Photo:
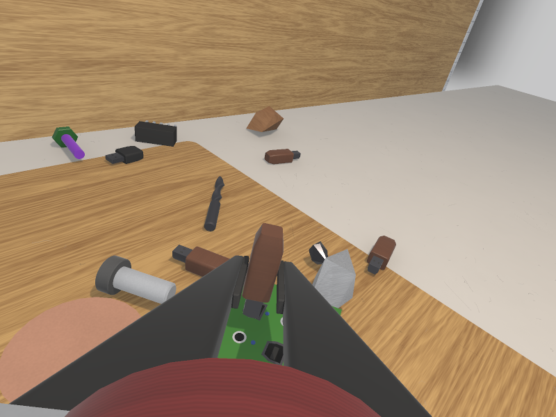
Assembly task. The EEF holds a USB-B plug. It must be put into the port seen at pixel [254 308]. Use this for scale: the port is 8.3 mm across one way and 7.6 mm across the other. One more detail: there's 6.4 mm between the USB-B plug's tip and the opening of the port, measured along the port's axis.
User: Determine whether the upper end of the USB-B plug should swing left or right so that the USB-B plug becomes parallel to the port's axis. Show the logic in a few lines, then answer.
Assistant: Leading end at x=251, y=311
30 mm back along its center line: x=265, y=257
If it were straight, that would be at x=260, y=263
The difference has a component of 3.9 px right
At about 2.39 px/mm, that's 3.9 / 2.39 = 1.6 mm
Its upper end leans asin(1.6 / 30) = 3° that way, so its leading end points left
Answer: Left
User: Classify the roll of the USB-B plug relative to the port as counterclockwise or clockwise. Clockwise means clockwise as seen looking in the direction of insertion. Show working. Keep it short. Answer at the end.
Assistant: Across its leading end, its midline runs from x=243, y=310 to x=258, y=313
Matched to the port, that would run from x=243, y=308 to x=258, y=314
So it's rolled about 17° counterclockwise
Answer: Counterclockwise
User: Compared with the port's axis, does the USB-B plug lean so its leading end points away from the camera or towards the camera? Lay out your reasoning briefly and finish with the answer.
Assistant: If it were straight, the USB-B plug would be seen about 40° from end-on
It's seen about 50° from end-on
Its upper end leans 50 - 40 = 10° away from the camera, so its leading end points towards the camera
Answer: Towards
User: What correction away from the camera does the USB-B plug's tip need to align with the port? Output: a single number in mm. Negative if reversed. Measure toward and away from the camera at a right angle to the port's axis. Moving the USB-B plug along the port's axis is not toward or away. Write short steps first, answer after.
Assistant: Leading end at x=251, y=311, port at x=254, y=308
Gap along the axis ≈ 6.4 mm
Pushed straight in, it lands at x=249, y=320
Its miss has a component of 12.8 px towards the camera
Scale that way ≈ 1.69 px/mm
Offset = 12.8 / 1.69 = 7.6 mm
Answer: 7.6
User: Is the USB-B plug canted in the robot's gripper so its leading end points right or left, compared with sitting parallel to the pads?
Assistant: Left
